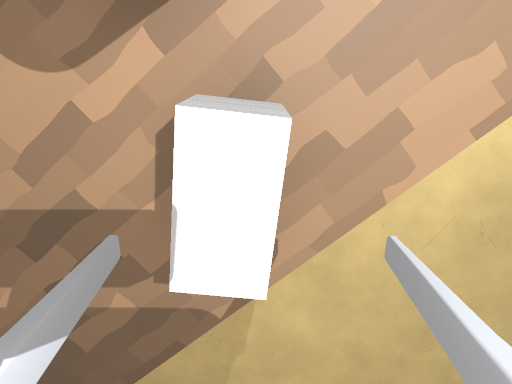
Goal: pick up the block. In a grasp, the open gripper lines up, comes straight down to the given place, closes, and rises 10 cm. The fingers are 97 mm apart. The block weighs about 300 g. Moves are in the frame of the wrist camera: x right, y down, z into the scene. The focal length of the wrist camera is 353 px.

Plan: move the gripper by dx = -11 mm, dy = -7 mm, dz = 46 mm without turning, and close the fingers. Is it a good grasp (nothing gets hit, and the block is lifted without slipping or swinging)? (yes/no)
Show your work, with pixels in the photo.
Open fingertips: (133, 218) and (329, 218)
Their height above the table: 66 mm
Way in: clear.
Between the pads: nothing. They close 3 mm short of it.
Answer: no

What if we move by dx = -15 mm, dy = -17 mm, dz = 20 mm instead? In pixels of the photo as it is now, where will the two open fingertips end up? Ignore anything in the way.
(103, 196) and (333, 198)

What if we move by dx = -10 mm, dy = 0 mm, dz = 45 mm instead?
(135, 231) and (332, 232)

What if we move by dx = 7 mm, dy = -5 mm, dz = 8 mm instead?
(144, 230) and (395, 231)

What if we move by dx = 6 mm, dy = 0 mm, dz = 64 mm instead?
(175, 227) and (353, 228)
